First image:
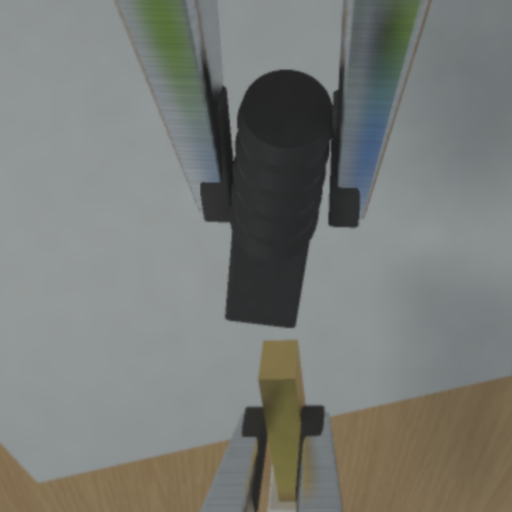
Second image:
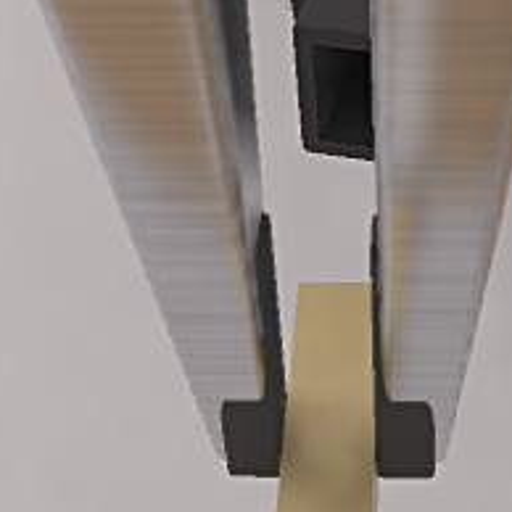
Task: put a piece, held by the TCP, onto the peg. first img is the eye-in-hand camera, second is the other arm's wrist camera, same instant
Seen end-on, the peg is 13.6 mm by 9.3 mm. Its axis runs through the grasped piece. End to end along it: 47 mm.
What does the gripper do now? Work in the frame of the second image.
Swing the piece's back end 11.8 deg left, pivoting on its leading end. Move the piece 9.4 mm to the far side. Then push it straight on.
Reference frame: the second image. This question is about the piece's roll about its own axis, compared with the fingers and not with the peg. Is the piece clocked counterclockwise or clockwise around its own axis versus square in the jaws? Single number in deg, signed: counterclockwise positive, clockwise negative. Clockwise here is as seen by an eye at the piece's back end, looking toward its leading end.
0.5
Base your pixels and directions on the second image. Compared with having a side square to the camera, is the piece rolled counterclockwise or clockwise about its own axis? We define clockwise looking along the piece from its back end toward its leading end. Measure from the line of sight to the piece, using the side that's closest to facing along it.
Clockwise
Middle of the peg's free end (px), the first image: x=278, y=359
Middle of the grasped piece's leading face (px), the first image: x=264, y=295
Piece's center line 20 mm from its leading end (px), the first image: x=273, y=222
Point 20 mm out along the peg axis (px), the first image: x=270, y=300
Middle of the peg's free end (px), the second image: x=342, y=325
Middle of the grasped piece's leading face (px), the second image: x=354, y=99
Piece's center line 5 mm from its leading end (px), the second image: x=364, y=75
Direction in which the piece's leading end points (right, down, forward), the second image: [-0.23, 0.78, -0.59]
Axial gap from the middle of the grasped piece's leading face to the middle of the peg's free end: 29.9 mm
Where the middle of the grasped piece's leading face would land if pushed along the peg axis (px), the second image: x=343, y=265
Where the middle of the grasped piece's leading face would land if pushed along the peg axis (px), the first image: x=277, y=387
